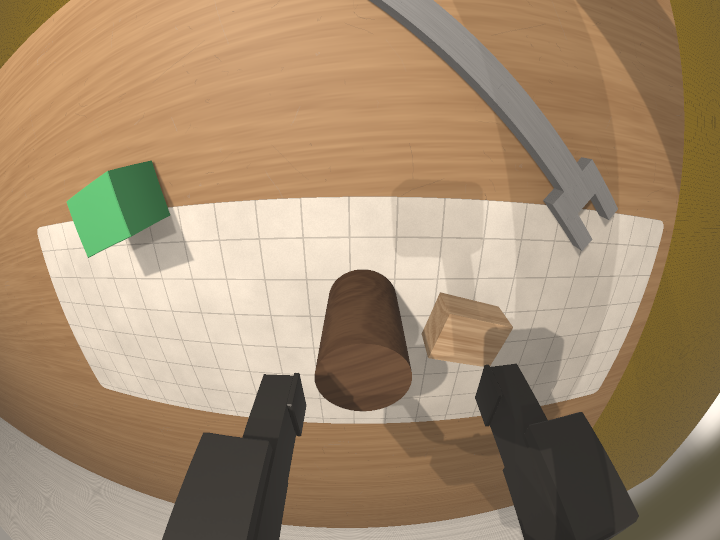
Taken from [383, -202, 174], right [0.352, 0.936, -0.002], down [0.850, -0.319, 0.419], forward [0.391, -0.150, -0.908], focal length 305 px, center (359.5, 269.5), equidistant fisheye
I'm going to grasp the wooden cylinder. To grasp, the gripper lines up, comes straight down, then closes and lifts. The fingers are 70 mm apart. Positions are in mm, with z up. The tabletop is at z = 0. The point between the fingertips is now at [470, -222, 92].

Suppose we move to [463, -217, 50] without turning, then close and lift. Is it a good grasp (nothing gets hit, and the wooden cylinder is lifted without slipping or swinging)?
No
